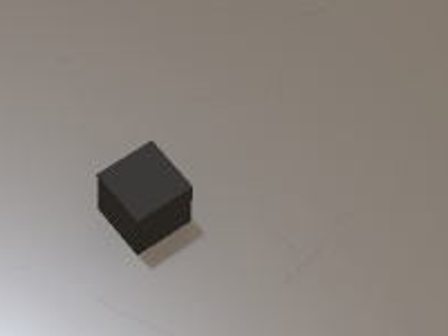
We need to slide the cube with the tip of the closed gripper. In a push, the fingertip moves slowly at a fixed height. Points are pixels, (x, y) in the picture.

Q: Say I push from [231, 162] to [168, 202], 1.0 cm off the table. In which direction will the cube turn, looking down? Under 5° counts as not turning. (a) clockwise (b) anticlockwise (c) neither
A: a
